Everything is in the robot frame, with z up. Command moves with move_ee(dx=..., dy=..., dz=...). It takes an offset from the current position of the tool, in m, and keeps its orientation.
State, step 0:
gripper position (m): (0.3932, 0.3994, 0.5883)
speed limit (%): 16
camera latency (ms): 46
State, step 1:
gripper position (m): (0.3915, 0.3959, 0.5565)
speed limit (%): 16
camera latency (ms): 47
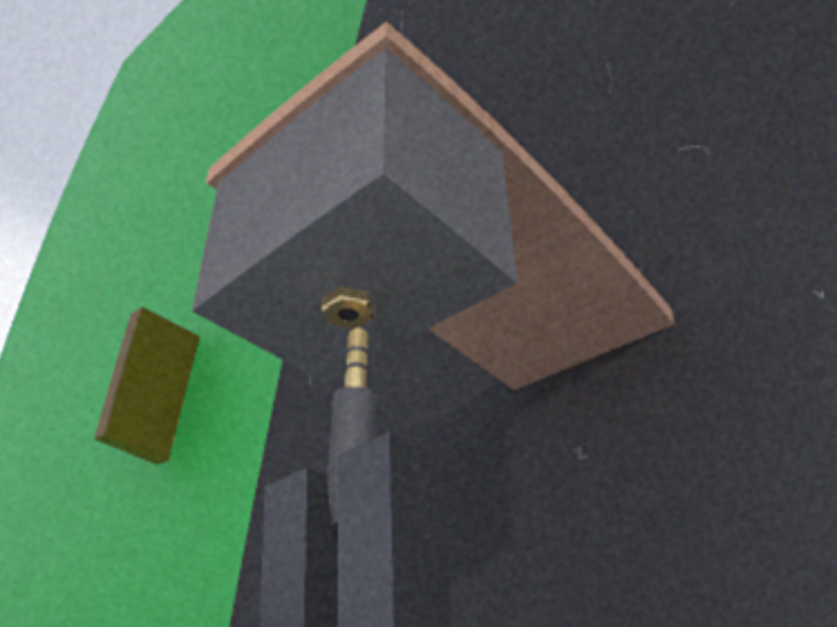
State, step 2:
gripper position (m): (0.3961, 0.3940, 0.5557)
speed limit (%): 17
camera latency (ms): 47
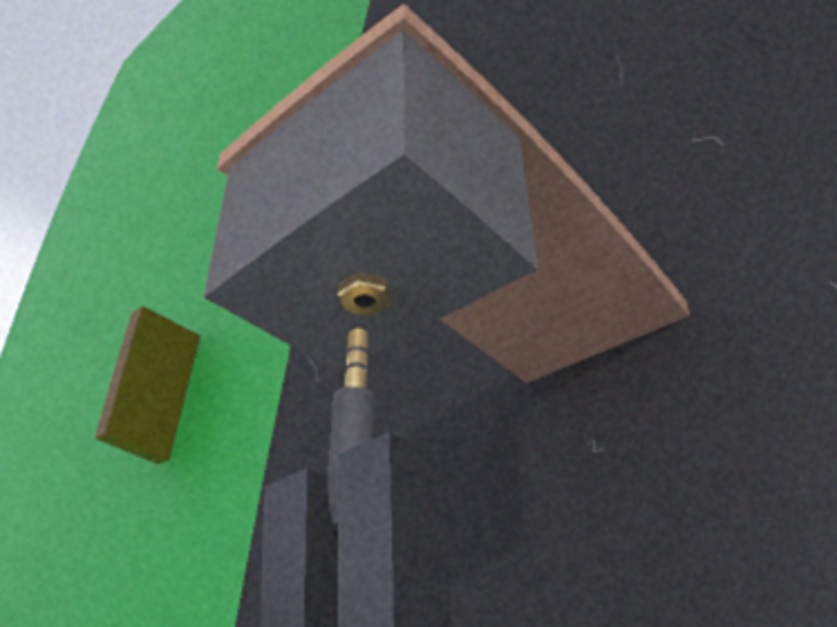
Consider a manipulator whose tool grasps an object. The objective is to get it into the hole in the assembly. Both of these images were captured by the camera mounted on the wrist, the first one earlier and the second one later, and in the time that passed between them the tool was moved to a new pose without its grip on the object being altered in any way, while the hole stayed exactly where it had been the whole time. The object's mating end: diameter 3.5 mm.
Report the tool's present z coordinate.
0.5557
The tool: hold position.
move_ee(dx=0.0000, dy=0.0000, dz=0.0000)
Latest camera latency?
47 ms
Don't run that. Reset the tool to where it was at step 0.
move_ee(dx=-0.0029, dy=0.0054, dz=0.0326)
